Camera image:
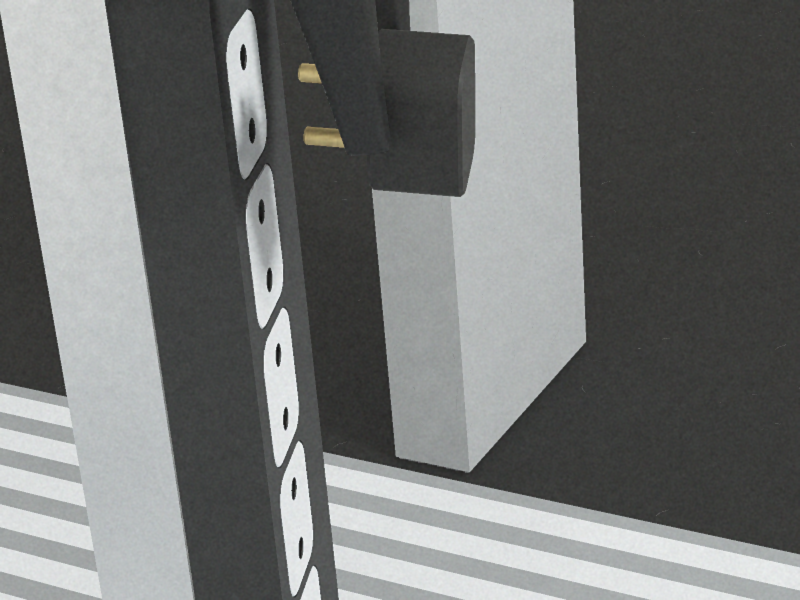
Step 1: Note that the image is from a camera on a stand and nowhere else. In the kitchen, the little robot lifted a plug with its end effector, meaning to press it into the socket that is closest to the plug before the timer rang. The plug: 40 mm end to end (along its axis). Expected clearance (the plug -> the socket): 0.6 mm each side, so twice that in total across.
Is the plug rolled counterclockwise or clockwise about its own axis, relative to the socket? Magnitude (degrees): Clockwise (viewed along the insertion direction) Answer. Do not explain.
counterclockwise, 16 deg
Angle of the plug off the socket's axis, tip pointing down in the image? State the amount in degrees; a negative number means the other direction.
-5
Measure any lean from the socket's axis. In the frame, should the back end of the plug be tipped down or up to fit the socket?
up
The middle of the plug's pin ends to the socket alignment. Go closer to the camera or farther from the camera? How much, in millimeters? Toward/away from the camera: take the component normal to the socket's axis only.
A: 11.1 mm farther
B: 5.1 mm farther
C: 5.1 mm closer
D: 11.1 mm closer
B
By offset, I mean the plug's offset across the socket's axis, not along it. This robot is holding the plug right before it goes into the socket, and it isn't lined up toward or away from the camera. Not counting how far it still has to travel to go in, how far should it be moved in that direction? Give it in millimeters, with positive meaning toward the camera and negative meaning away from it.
-5.1 mm
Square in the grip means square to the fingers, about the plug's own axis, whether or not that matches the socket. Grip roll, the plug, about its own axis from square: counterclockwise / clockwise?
counterclockwise
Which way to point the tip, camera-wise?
Away from the camera.
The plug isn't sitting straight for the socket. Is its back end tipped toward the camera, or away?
Away
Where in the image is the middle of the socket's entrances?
(247, 94)
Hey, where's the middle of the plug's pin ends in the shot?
(302, 104)
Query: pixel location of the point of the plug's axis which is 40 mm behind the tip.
(468, 117)
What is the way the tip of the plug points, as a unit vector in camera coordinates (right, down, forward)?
[-0.99, -0.09, 0.14]
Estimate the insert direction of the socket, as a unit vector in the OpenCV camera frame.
[-0.98, -0.01, 0.18]
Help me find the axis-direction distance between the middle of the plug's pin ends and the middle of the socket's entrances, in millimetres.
14.7 mm
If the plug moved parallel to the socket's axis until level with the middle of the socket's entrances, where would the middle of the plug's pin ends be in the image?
(242, 104)
